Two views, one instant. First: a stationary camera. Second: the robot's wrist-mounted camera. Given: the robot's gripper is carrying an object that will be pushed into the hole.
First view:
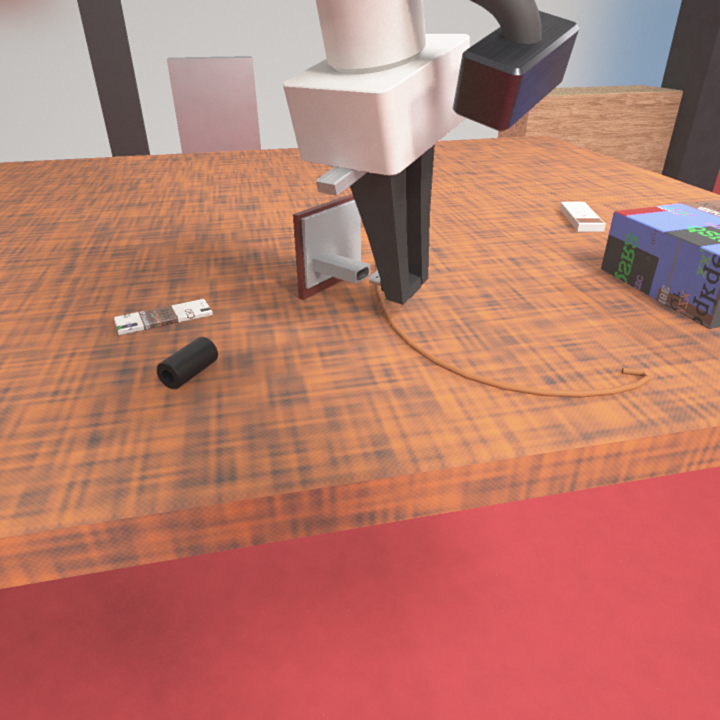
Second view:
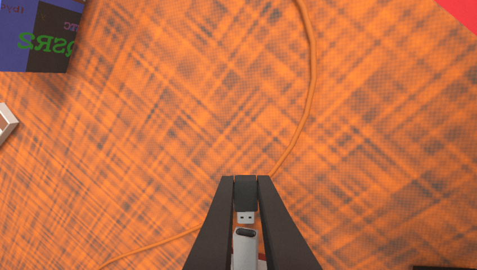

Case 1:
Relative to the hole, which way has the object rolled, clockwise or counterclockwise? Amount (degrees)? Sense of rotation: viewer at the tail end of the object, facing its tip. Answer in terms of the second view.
counterclockwise, 15 degrees

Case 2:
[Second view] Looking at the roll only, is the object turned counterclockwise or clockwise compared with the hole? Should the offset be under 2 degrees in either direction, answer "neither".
counterclockwise

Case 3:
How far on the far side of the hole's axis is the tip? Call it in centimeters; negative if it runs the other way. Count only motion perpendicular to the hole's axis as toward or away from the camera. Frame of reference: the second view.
-0.1
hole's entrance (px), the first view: x=362, y=273
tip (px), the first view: x=373, y=276
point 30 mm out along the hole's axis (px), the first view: x=403, y=285
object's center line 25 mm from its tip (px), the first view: x=408, y=286
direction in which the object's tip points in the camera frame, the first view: [-0.79, -0.31, 0.52]
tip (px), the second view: x=245, y=221
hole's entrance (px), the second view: x=245, y=232
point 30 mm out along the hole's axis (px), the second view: x=245, y=190
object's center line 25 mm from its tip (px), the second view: x=245, y=185
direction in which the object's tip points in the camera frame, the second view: [0.02, 0.97, 0.26]
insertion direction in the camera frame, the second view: [0.02, 0.97, 0.26]
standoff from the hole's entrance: 0.9 cm
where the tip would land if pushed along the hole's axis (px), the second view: x=246, y=233
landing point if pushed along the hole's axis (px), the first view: x=362, y=272
